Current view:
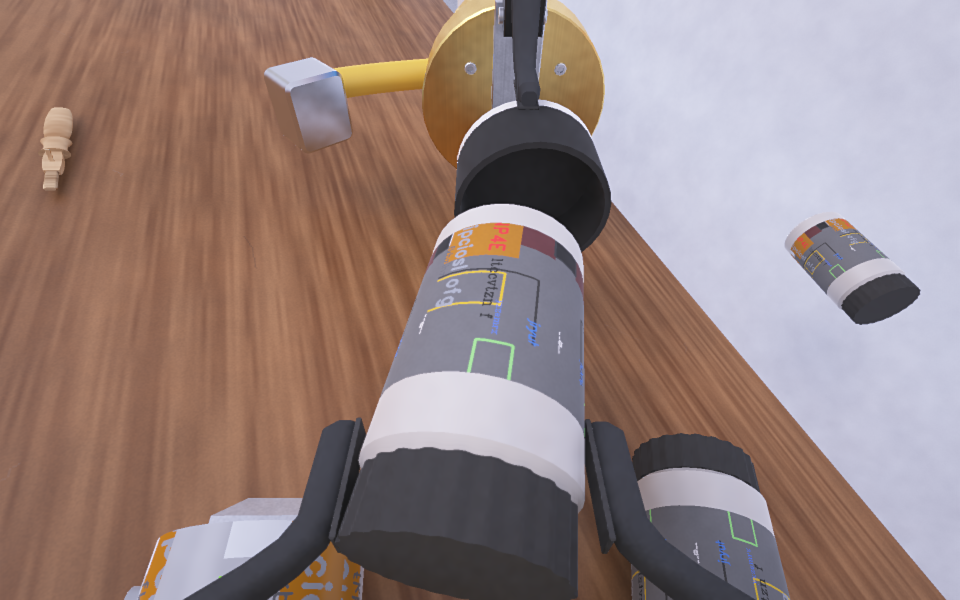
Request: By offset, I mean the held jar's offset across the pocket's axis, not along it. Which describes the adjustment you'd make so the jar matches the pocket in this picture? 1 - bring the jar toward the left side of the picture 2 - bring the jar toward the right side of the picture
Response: 2
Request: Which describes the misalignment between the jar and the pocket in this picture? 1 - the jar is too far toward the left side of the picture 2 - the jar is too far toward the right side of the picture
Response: 1
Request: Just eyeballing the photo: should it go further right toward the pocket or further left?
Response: It should go further right.
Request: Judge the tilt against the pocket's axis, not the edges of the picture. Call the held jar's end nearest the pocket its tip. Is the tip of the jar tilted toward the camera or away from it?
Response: away
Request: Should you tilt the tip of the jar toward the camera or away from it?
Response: toward
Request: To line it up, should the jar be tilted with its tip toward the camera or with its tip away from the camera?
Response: Tilt it 2° with its tip toward the camera.
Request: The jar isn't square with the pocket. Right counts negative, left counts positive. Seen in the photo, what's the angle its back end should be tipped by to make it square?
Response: -9°
